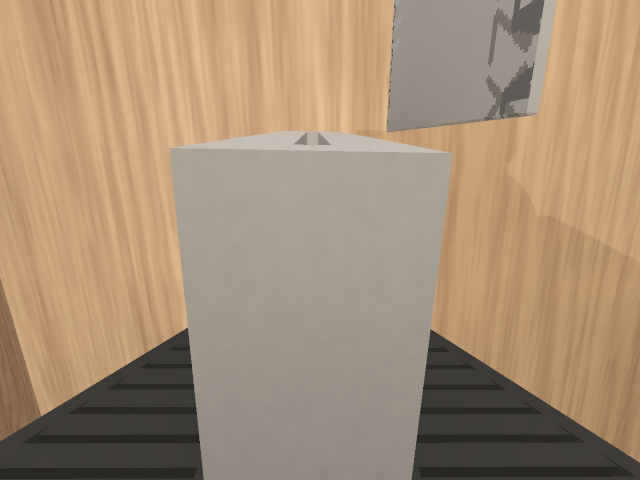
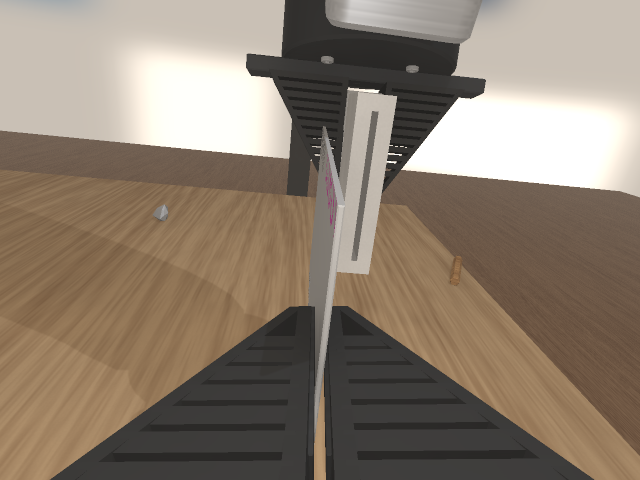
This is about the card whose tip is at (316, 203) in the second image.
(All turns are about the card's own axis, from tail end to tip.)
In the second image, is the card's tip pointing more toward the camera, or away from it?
Away
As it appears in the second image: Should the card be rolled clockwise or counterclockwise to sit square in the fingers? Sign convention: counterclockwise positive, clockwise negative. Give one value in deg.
5.7
